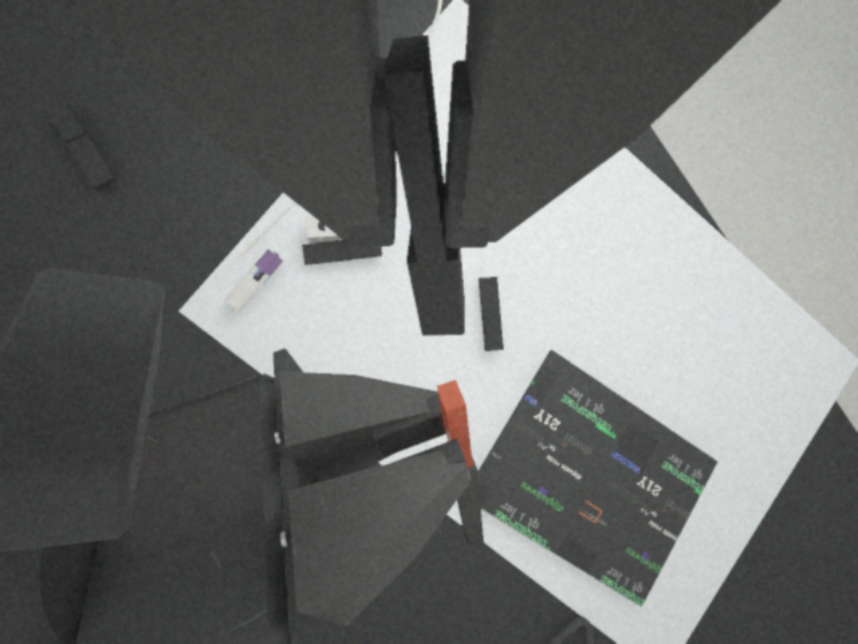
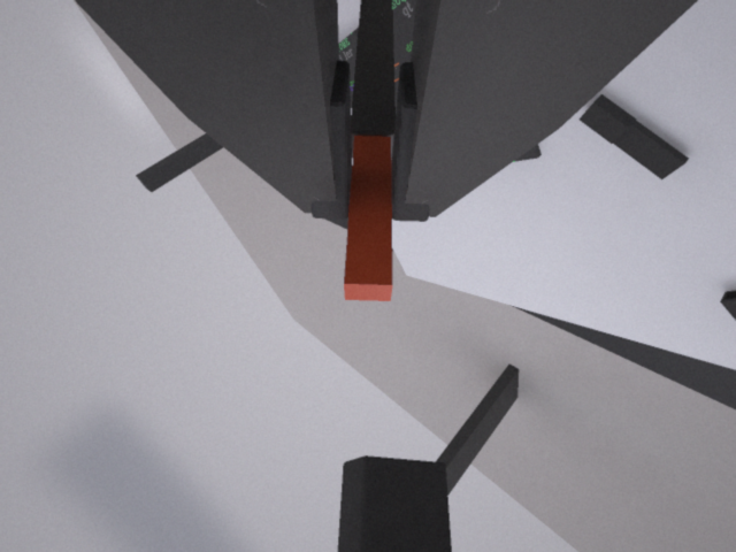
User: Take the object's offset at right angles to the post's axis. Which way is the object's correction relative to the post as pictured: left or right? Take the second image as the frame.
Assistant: Left

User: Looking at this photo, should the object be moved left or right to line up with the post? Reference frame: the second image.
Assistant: It should be moved left.

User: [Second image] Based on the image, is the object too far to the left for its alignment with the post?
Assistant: No

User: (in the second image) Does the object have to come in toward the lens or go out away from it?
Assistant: in

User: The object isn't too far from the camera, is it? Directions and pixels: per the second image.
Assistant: Yes, it is.

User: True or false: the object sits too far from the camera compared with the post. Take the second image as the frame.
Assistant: True
